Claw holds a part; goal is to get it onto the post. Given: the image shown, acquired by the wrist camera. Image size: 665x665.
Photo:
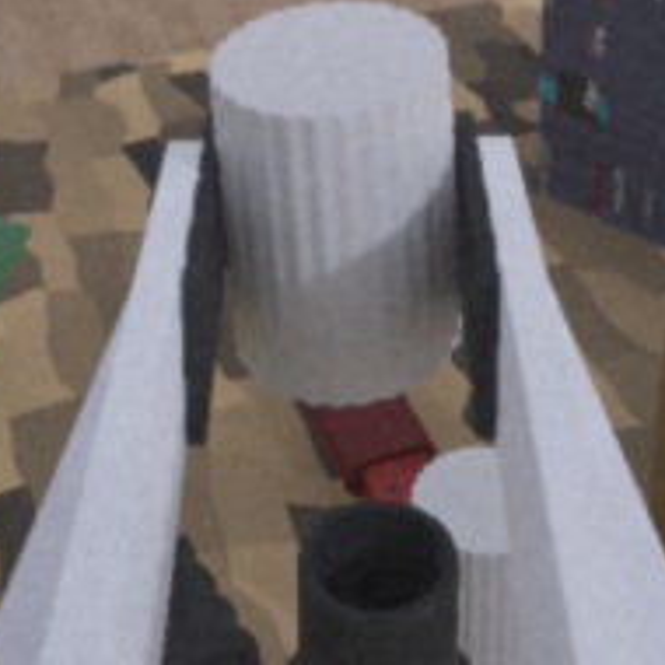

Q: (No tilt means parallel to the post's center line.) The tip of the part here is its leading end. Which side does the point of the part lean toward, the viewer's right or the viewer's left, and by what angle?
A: The viewer's right, 4°
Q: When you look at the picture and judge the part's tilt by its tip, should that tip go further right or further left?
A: The tip should go further left.
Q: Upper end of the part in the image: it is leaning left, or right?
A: left
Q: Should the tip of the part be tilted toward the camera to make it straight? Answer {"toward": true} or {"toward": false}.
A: {"toward": true}
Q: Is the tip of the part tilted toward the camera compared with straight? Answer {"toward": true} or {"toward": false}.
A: {"toward": false}
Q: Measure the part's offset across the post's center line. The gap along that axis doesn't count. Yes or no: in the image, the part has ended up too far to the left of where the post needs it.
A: Yes
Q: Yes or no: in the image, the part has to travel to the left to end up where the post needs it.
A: No
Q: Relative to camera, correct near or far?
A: Near
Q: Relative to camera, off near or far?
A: Far
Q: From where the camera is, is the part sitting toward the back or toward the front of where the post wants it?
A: back
